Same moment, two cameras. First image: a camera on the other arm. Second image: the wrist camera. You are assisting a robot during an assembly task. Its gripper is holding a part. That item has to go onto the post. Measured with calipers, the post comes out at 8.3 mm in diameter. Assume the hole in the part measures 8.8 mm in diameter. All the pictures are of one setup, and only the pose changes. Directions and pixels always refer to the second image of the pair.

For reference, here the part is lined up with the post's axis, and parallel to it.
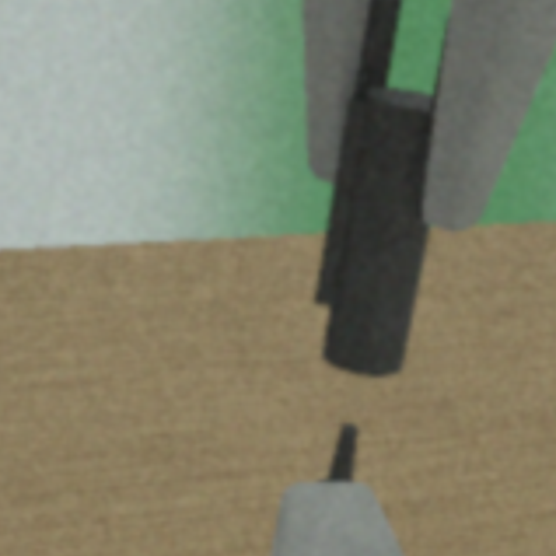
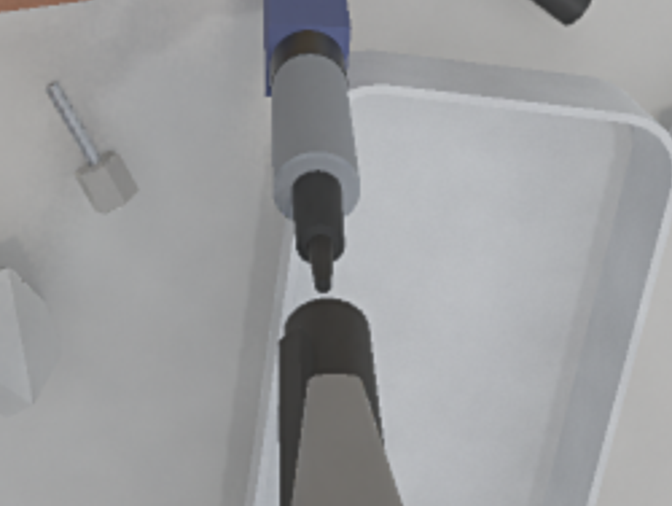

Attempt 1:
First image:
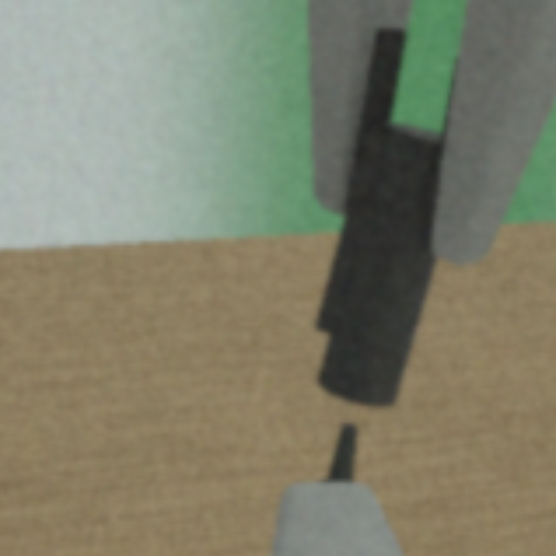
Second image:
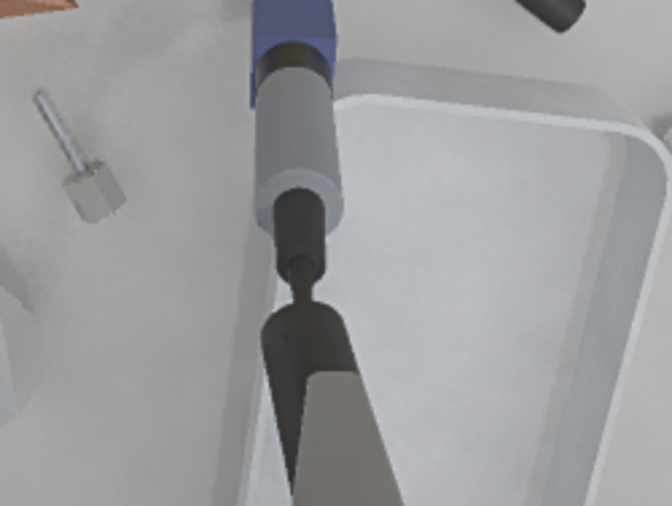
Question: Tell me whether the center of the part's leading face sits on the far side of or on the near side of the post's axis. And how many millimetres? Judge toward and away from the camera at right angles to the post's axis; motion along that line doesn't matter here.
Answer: Far side, 0.1 mm

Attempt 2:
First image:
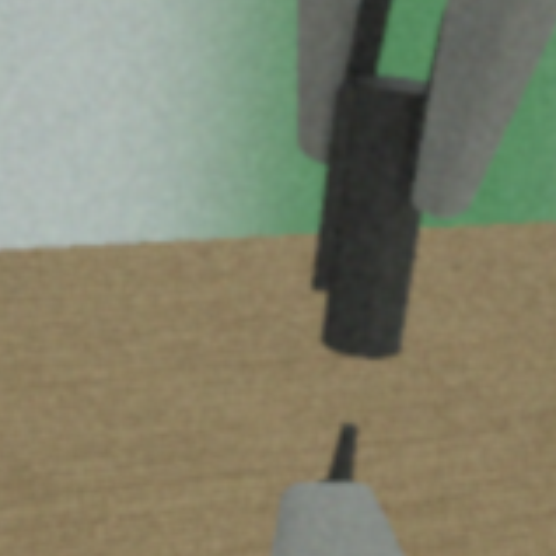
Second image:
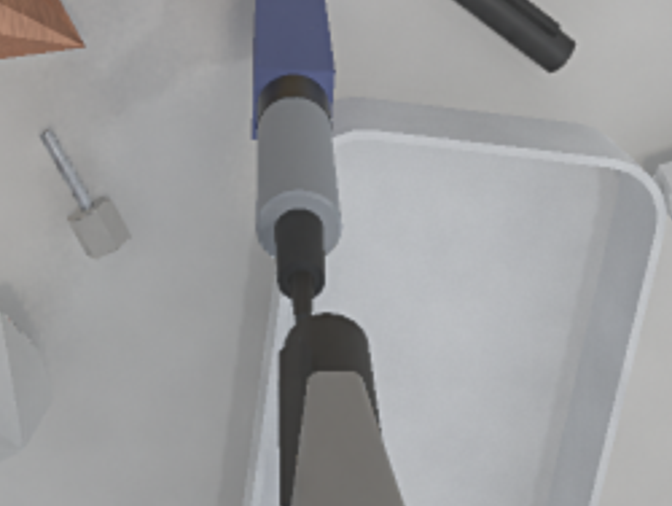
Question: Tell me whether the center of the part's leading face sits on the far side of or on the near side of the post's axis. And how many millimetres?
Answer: Near side, 2.9 mm
